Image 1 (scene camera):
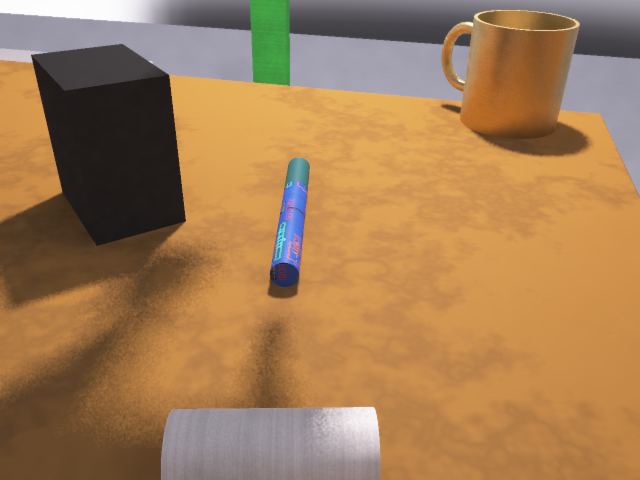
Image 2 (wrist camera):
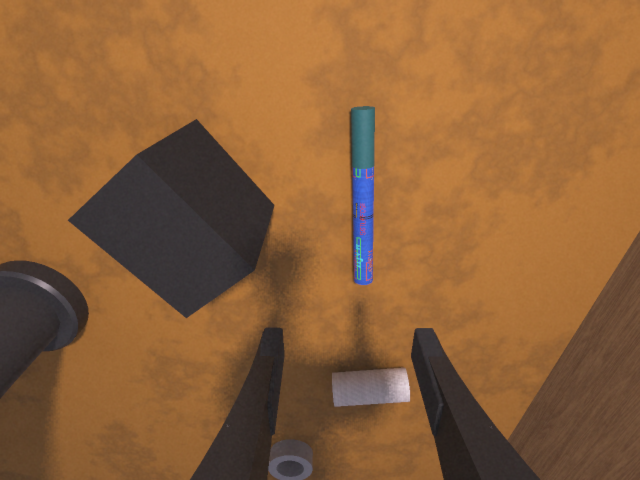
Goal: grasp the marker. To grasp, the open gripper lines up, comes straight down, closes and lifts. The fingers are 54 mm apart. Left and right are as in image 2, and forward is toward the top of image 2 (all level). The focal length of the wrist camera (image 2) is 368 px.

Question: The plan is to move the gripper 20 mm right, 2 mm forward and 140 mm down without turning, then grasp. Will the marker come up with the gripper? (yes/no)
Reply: no
